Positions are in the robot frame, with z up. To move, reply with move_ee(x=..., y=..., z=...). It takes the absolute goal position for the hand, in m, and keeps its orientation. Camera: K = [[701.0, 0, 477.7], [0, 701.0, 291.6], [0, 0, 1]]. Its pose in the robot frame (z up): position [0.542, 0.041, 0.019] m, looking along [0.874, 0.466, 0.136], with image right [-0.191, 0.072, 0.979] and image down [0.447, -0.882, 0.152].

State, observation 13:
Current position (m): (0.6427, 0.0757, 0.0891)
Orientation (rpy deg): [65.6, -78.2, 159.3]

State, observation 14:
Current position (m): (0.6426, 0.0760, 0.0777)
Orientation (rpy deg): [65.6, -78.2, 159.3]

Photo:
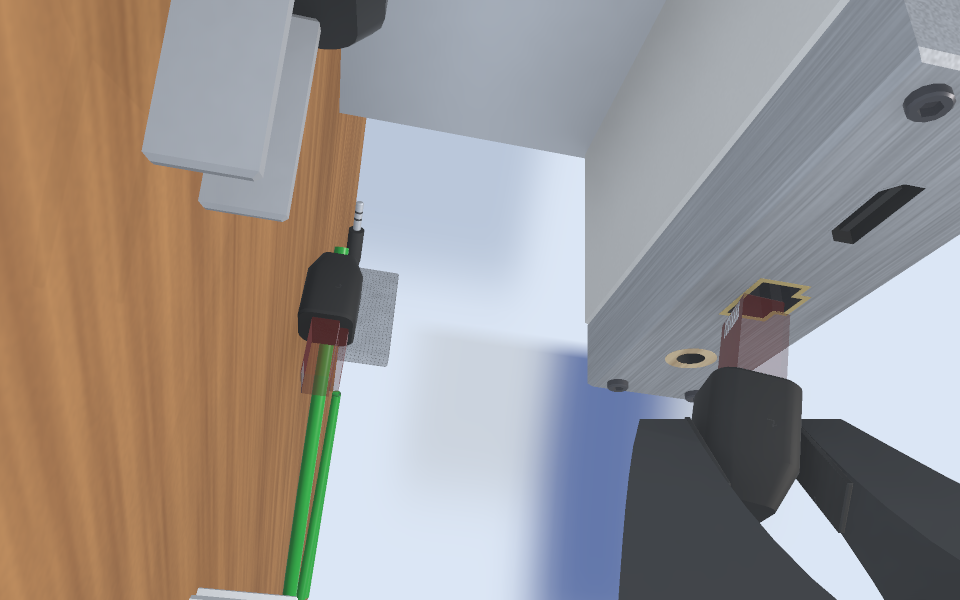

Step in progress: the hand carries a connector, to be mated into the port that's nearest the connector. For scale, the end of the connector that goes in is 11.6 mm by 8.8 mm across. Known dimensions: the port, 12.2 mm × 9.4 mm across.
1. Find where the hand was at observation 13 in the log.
(0.6427, 0.0757, 0.0891)

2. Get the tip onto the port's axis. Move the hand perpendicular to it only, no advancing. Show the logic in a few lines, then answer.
Now at (0.6426, 0.0760, 0.0777)
Move by (0.0003, 0.0000, 0.0026)
x: 0.6426 + 0.0003 = 0.6429
y: 0.0760 + 0.0000 = 0.0760
z: 0.0777 + 0.0026 = 0.0803
Answer: move_ee(x=0.6429, y=0.0760, z=0.0803)
